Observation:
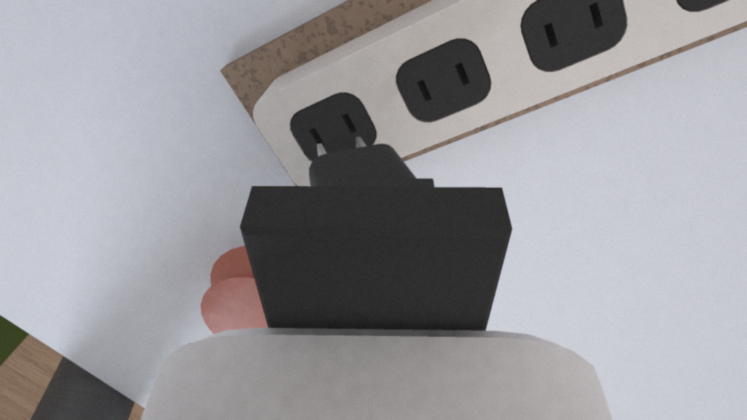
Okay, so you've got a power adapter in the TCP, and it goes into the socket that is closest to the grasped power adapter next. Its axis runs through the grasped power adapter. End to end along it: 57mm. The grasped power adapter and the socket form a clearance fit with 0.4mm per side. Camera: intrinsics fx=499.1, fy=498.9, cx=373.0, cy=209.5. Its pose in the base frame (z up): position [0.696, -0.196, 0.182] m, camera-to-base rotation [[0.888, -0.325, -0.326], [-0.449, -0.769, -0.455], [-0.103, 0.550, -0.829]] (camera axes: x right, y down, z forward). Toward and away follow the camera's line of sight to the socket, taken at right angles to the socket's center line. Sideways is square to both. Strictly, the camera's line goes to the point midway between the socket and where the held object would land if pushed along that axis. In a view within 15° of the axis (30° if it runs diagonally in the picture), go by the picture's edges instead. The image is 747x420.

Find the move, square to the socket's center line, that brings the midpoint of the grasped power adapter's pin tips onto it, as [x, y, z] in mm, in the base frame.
[-2.8, 2.8, 0.0]
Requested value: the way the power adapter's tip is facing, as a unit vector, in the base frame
[-0.36, 0.20, -0.91]
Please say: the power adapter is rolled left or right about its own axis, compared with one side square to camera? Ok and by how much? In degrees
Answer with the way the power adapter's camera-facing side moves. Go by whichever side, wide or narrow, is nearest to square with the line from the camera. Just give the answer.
Right, 22 degrees
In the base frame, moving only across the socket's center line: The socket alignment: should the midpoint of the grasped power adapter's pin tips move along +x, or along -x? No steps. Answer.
-x
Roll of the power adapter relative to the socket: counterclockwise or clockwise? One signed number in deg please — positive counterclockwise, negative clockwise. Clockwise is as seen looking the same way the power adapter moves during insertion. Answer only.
-25
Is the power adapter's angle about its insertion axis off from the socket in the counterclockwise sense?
No.
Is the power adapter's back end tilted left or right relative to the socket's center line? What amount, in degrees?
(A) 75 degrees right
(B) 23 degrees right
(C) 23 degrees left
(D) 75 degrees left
B
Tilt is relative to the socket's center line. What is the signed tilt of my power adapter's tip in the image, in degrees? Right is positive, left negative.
-23°
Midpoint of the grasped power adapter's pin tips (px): (339, 148)
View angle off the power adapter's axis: 31 degrees
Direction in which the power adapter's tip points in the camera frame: [-0.31, -0.54, 0.78]
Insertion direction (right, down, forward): [0.10, -0.55, 0.83]
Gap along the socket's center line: 10.7 mm
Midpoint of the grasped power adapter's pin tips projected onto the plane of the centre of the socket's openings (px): (344, 134)
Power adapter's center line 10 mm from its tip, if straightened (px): (333, 163)
